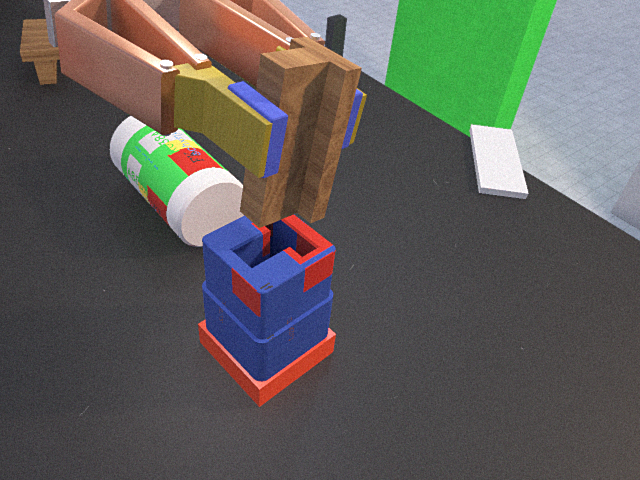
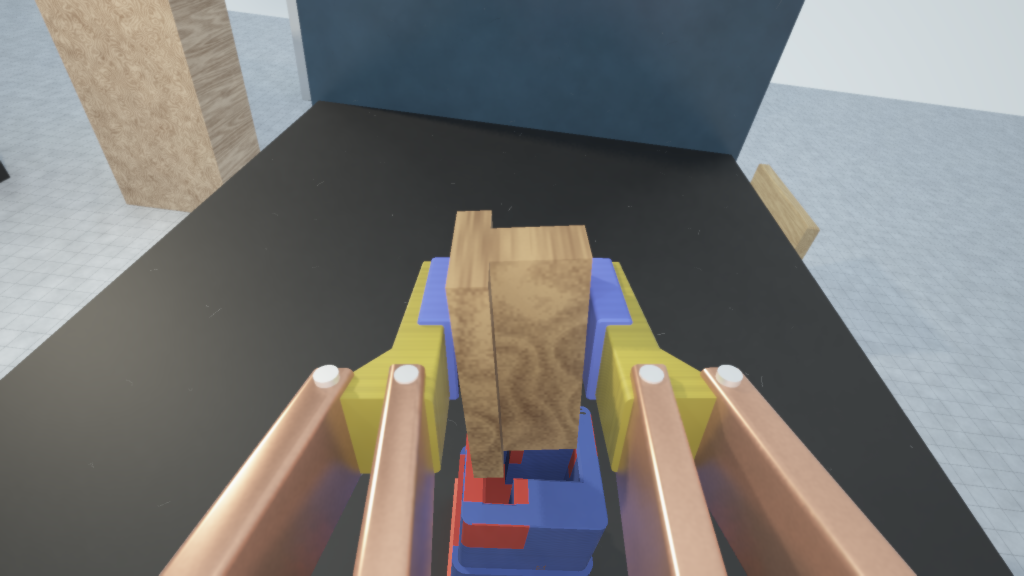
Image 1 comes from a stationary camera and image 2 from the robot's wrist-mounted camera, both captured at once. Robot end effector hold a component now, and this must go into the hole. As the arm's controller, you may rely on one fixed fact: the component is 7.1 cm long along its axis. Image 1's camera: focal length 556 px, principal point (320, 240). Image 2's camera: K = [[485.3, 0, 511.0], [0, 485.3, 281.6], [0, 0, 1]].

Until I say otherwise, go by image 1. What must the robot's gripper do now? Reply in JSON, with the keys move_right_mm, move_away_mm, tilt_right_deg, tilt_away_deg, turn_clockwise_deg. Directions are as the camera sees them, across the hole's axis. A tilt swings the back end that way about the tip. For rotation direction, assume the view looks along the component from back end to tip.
{"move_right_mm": -2.9, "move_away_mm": -4.0, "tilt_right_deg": -7, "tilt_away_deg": -4, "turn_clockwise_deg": 0}
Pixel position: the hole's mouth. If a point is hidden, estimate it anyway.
(269, 243)
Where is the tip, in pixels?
(276, 209)
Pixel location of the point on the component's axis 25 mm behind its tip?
(285, 162)
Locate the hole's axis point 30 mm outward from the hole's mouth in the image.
(270, 192)
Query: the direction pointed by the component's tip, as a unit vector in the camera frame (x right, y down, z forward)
[-0.20, 0.77, 0.61]
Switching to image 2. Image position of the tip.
(525, 431)
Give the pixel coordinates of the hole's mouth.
(532, 458)
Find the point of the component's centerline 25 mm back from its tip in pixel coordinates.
(523, 378)
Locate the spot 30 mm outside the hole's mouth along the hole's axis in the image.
(546, 404)
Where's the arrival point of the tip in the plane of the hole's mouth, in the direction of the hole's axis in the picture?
(519, 460)
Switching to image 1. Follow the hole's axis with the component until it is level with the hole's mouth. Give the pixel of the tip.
(275, 237)
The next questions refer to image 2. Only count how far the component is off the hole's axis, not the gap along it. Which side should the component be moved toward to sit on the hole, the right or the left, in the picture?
right
